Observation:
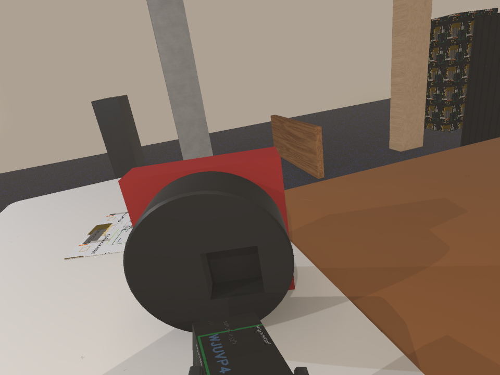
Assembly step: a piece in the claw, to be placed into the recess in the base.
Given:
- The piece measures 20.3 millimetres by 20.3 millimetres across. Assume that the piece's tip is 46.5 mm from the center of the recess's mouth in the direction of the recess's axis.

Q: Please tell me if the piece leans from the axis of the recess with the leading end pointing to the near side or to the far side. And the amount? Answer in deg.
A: Far side, 12°
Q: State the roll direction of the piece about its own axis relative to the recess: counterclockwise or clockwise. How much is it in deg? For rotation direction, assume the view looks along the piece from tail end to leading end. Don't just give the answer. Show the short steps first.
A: Across its leading end, its midline runs from (192, 352) to (253, 339)
Matched to the recess, that would run from (193, 358) to (253, 334)
So it's rolled about 12° clockwise
So: Clockwise, 12°
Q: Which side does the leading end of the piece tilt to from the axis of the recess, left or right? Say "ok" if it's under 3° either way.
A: Left
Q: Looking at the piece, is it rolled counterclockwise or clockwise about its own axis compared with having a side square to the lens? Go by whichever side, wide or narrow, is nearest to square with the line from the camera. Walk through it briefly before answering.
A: Across its leading end, its midline runs from (192, 352) to (253, 339)
Square to the camera, that would run from (194, 361) to (252, 331)
So it's rolled about 18° clockwise
So: Clockwise
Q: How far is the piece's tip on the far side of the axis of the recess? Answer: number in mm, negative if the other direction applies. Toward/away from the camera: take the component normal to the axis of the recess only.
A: -6.9
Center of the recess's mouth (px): (233, 273)
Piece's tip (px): (224, 346)
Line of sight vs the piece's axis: 40°
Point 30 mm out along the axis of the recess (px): (232, 322)
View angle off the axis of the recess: 37°
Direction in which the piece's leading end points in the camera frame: [-0.33, -0.16, 0.93]
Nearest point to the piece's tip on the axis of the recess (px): (231, 361)
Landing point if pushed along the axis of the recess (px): (228, 261)
